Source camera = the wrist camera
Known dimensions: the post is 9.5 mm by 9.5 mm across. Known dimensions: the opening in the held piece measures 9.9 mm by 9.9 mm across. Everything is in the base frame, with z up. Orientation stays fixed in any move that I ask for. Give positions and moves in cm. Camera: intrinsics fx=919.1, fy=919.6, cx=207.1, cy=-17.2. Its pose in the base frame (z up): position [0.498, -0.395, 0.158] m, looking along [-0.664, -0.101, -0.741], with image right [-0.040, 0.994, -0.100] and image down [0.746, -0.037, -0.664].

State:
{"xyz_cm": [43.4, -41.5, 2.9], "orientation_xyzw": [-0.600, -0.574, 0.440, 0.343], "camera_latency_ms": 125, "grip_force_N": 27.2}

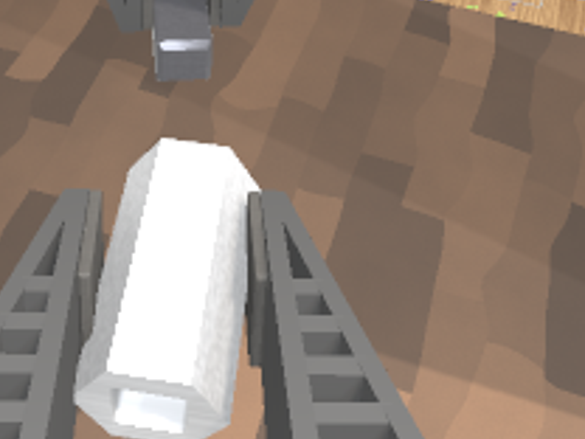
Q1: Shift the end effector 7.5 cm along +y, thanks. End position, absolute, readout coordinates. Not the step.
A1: [43.4, -34.0, 2.9]
